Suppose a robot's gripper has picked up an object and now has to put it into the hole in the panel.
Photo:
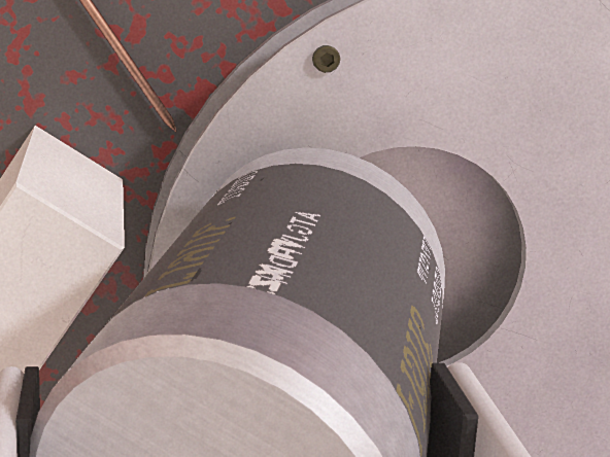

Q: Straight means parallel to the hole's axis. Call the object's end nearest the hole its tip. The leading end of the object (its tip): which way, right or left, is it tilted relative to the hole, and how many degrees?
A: Right, 22°
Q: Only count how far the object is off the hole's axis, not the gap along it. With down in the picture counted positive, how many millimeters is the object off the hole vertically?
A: -8.0 mm
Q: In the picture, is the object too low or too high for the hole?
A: It's too high in the picture.
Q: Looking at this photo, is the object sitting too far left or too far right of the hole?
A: It's sitting too far left.
